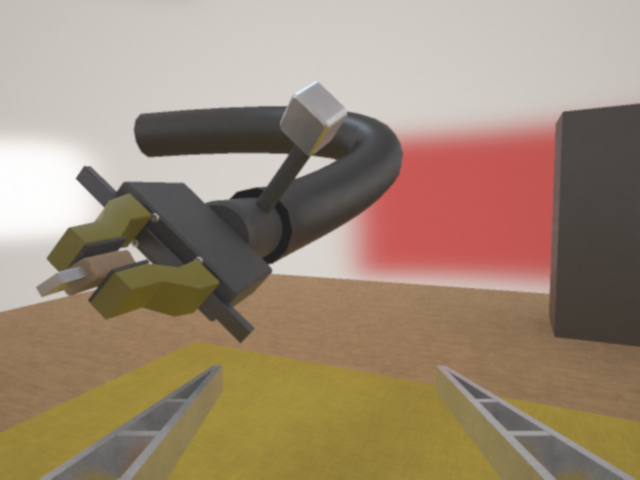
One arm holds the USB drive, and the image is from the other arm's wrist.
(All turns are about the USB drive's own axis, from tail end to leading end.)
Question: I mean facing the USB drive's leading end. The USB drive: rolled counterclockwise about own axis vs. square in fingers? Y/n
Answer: no
